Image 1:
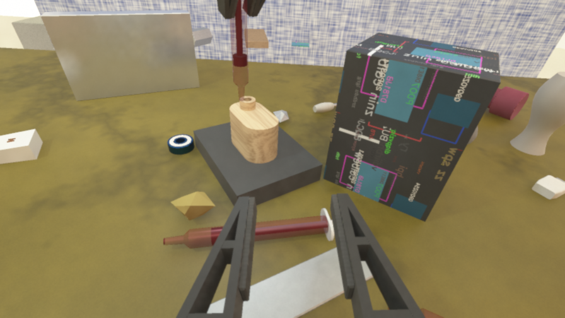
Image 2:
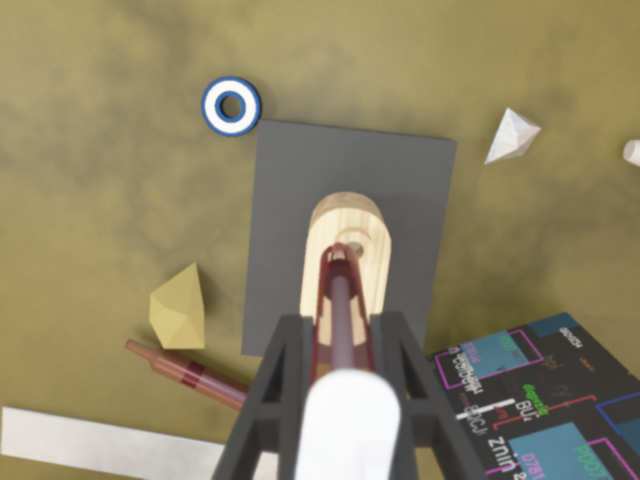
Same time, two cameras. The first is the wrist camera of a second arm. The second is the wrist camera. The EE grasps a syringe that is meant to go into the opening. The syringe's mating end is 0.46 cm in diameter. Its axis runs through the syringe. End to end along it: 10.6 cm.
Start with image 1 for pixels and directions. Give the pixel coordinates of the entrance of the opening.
(247, 99)

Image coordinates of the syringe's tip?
(241, 100)

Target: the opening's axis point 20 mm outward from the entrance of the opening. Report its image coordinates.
(246, 71)

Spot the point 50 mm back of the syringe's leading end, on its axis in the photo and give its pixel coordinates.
(238, 21)

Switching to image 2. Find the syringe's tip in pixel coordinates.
(338, 248)

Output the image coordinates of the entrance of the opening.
(353, 251)

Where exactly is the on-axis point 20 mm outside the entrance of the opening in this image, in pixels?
(356, 273)

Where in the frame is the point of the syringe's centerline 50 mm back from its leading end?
(341, 319)

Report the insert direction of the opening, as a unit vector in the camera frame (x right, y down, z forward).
[0.02, -0.26, 0.97]

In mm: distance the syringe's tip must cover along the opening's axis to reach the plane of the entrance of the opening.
0.1 mm

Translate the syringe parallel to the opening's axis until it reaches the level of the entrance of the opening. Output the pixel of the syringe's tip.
(338, 247)

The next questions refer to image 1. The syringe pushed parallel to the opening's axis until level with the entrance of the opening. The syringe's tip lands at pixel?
(241, 100)

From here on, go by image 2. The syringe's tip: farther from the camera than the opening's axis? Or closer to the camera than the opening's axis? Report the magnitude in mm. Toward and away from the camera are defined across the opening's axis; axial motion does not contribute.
Closer, 1.3 mm

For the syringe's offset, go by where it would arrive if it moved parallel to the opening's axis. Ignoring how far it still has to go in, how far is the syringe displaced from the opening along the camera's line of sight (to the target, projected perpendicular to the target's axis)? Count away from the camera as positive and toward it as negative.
-1.3 mm

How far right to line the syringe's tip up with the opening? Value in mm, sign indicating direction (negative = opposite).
4.1

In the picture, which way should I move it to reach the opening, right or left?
right

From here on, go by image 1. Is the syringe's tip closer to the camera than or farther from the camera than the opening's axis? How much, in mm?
Closer, 1.3 mm

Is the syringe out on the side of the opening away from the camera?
No
